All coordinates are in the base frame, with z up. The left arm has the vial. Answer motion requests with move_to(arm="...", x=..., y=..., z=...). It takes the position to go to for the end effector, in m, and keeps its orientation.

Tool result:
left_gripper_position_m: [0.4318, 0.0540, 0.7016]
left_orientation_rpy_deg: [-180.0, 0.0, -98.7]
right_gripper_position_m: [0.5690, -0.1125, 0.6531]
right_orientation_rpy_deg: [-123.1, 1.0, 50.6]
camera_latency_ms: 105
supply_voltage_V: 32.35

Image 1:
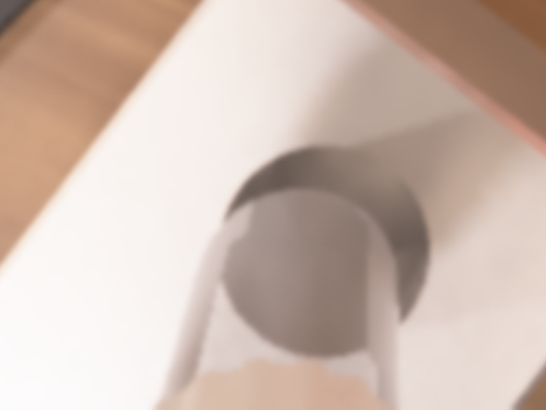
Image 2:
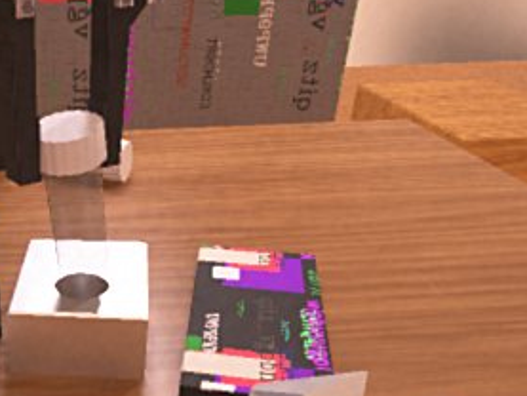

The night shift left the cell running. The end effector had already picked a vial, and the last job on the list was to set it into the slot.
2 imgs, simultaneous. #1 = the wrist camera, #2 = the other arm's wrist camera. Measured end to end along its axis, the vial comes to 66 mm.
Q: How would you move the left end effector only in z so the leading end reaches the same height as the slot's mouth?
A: move_to(arm="left", x=0.4318, y=0.0540, z=0.6936)
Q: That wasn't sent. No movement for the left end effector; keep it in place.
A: move_to(arm="left", x=0.4318, y=0.0540, z=0.7016)
